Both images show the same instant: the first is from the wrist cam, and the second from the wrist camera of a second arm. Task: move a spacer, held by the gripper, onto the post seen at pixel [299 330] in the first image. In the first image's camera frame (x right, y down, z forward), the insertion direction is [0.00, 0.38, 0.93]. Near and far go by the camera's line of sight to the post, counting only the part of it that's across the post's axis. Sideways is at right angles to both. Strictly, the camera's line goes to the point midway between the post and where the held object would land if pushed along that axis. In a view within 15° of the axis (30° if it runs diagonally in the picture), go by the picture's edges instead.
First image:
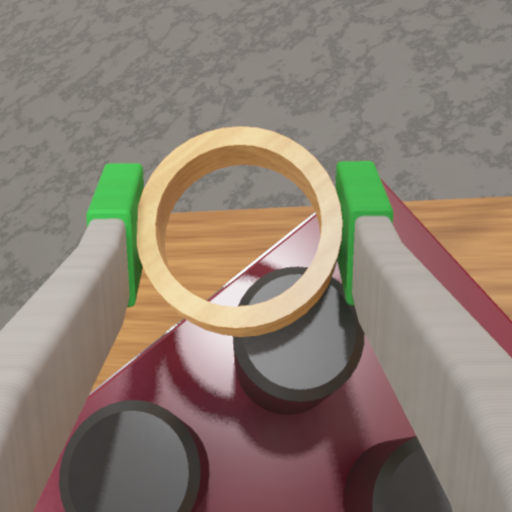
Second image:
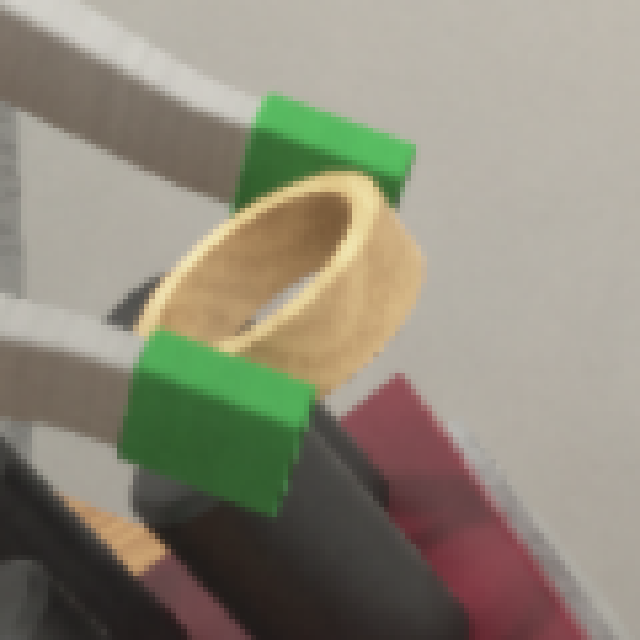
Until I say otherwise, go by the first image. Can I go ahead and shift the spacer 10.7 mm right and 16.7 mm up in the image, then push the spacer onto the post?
Not yet. That move goes the wrong way. Tilt the spacer's tail end 3.8° right, pivoting on its leading end. Shift the spacer 10.7 mm right and 16.7 mm down in the image. Then push it straight on.
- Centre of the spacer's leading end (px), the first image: (242, 238)
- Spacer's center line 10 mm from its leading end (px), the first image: (238, 224)
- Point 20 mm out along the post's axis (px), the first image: (306, 312)
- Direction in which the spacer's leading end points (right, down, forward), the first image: [0.06, 0.38, 0.92]
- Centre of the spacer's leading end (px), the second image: (303, 335)
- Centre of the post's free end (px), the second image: (198, 441)
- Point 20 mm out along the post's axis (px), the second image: (105, 338)
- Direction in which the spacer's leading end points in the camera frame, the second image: [0.55, 0.71, 0.44]
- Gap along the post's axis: 4.1 mm
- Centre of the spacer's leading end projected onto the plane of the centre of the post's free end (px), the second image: (320, 356)
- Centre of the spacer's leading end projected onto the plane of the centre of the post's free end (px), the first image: (242, 243)
